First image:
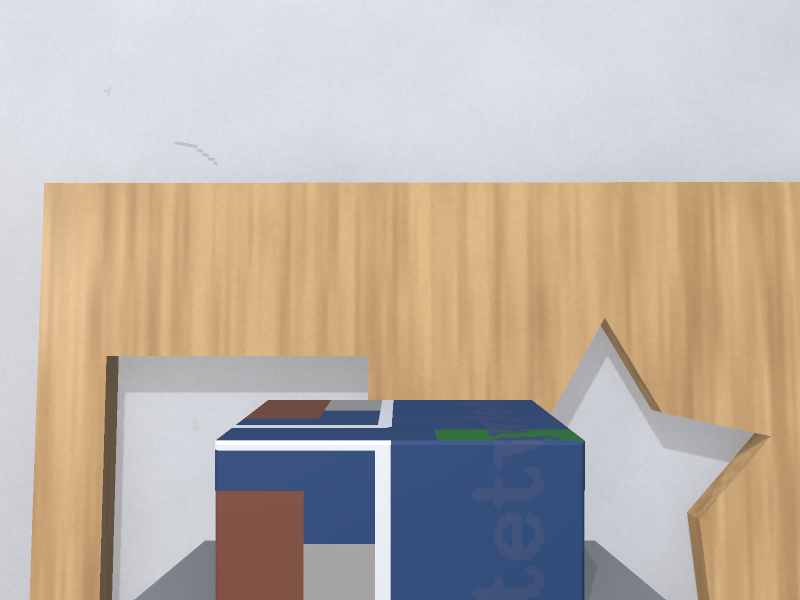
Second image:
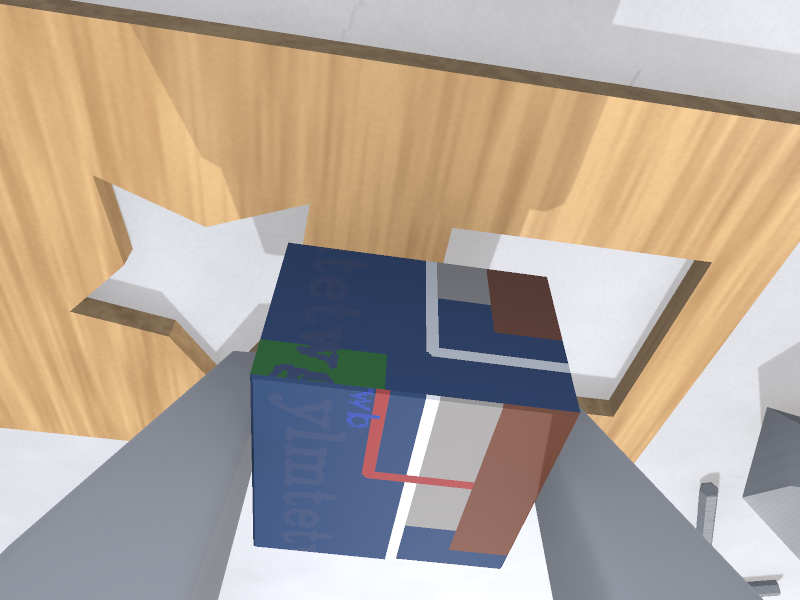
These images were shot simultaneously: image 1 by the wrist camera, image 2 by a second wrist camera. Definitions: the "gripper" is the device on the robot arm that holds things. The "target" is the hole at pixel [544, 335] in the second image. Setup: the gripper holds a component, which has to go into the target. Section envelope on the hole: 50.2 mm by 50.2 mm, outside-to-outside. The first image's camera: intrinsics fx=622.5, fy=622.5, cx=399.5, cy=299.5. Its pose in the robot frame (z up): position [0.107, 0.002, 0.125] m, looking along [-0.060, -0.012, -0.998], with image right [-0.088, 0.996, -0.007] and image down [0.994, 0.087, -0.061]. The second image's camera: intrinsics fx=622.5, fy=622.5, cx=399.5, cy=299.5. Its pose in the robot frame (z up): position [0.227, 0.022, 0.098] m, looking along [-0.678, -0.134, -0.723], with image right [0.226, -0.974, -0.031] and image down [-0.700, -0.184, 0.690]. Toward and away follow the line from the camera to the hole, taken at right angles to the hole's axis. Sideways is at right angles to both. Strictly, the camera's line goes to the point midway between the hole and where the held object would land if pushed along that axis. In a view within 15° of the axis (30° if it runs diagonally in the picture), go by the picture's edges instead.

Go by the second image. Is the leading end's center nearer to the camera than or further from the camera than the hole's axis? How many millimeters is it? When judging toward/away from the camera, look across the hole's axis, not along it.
Nearer, 12.3 mm
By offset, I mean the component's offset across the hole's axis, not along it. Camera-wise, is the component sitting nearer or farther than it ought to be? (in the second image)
nearer
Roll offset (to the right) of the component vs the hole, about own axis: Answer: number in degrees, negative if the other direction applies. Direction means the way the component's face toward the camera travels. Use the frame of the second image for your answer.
0.0
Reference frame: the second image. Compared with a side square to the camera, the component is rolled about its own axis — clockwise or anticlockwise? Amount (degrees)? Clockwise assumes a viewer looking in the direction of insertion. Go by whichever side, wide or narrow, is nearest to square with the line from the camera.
Clockwise, 6.6 deg
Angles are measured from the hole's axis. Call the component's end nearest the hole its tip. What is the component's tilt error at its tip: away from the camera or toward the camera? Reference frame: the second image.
The tip is off by 3.6° away from the camera.
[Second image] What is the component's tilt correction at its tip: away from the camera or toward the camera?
The tip needs 3.6° toward the camera.
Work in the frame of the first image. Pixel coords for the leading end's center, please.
(400, 531)
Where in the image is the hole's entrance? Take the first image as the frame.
(235, 489)
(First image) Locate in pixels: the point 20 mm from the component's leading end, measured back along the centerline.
(400, 586)
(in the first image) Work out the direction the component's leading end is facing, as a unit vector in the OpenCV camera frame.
[0.00, 0.00, 1.00]
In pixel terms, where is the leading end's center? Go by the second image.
(400, 350)
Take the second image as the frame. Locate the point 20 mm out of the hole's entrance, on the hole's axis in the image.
(558, 412)
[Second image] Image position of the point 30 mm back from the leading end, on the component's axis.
(395, 486)
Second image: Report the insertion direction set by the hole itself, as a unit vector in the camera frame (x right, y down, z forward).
[0.03, -0.69, 0.72]
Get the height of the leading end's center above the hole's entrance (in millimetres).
12.4 mm
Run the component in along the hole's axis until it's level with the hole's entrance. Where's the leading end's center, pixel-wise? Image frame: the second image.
(402, 305)
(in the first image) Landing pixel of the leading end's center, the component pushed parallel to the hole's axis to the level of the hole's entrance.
(400, 510)
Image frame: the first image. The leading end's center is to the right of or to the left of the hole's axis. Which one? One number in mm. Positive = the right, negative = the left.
29.4
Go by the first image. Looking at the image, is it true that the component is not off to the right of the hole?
No
